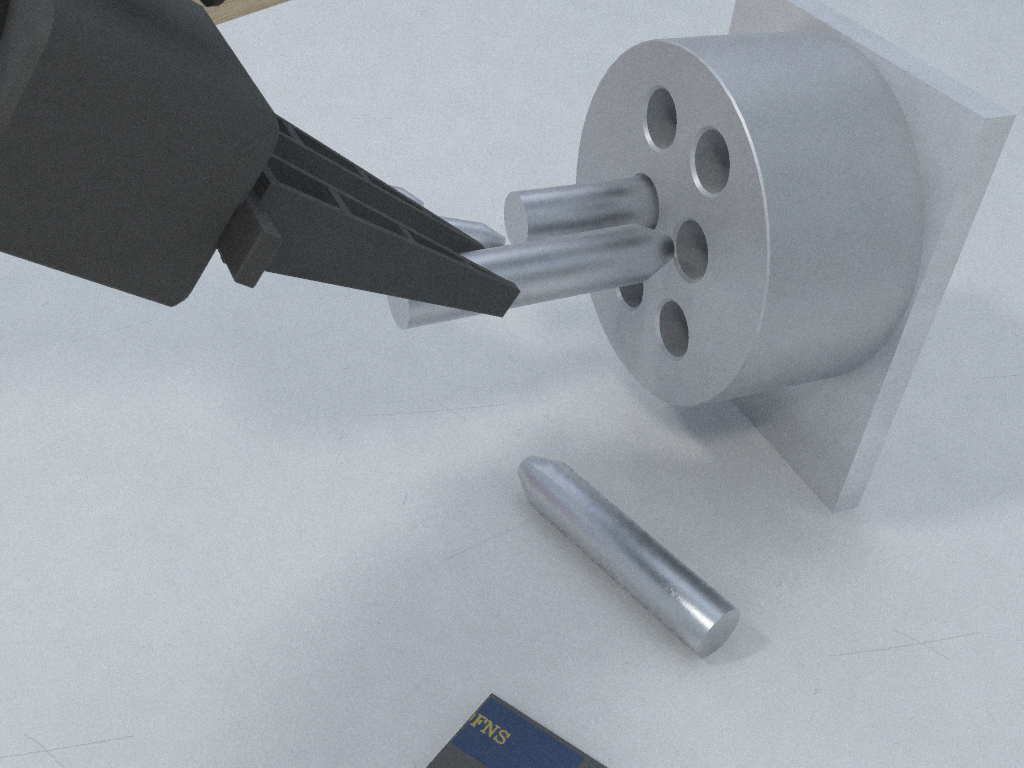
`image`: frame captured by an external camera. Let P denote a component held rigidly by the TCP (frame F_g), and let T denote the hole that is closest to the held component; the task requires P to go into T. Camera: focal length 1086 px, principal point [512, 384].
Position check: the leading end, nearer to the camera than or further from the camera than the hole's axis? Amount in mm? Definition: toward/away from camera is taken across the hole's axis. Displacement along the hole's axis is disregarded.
4 mm further
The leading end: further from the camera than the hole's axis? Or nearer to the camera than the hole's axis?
further
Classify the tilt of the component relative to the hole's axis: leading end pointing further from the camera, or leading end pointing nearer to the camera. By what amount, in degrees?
1 degree further
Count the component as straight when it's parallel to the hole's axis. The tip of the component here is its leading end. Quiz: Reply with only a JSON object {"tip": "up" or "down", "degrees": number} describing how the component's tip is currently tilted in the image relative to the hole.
{"tip": "up", "degrees": 2}
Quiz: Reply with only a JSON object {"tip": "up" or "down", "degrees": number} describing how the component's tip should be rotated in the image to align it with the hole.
{"tip": "down", "degrees": 2}
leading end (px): [666, 247]
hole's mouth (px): [689, 250]
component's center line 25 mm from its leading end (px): [608, 258]
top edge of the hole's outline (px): [685, 220]
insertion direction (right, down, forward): [0.91, -0.17, 0.37]
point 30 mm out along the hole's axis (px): [618, 261]
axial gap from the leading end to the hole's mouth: 7 mm
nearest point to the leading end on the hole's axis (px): [673, 252]
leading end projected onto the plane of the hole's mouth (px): [682, 245]
